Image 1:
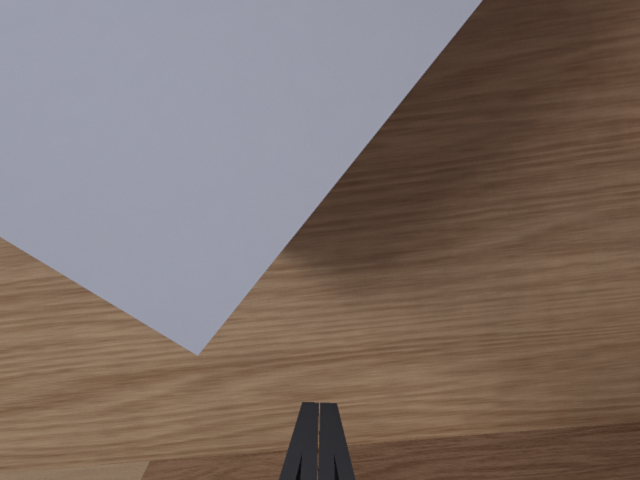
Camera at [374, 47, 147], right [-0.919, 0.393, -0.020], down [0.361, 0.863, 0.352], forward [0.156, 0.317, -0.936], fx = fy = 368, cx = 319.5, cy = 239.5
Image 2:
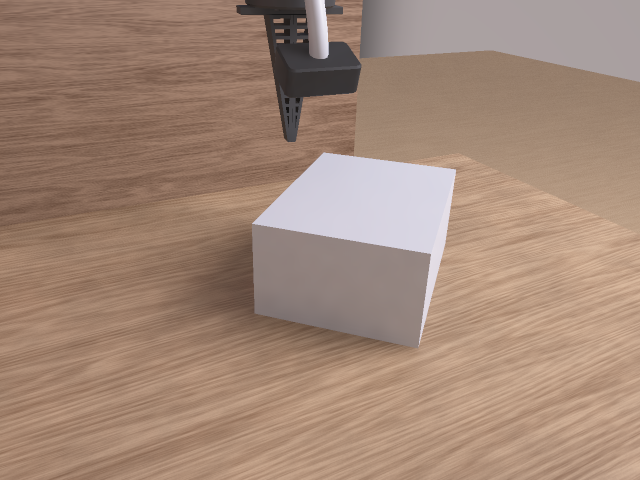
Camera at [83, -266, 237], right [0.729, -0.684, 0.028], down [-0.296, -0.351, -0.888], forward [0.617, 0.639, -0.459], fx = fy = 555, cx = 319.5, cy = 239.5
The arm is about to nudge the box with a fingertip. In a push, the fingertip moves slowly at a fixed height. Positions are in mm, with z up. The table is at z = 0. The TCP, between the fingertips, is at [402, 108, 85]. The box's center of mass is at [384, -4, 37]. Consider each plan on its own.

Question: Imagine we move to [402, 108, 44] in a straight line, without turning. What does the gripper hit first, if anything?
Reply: Nothing

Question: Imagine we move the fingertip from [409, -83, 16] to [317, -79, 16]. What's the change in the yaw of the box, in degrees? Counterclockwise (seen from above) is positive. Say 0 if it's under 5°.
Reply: -18

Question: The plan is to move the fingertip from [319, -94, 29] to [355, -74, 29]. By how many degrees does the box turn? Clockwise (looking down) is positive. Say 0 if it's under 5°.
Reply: -10

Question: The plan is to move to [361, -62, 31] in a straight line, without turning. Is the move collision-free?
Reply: No.

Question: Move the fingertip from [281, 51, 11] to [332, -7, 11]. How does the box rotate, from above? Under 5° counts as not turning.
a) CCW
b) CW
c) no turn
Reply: a

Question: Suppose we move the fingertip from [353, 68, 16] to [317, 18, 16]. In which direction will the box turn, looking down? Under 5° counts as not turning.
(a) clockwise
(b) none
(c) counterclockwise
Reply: c

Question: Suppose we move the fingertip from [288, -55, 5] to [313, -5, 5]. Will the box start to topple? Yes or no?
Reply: No

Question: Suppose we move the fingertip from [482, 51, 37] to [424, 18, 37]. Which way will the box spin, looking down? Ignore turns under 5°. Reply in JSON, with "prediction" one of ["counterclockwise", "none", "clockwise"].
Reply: {"prediction": "none"}

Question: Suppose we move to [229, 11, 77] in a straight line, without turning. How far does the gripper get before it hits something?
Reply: All the way

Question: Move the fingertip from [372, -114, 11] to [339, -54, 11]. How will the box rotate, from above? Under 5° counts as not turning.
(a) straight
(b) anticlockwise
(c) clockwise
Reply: c

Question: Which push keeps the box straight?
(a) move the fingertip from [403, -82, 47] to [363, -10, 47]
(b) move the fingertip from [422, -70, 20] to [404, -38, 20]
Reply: (b)

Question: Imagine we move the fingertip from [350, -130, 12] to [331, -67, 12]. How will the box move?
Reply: It slides, and turns clockwise by about 15° (seen from above).

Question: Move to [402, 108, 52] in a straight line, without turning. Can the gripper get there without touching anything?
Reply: Yes.
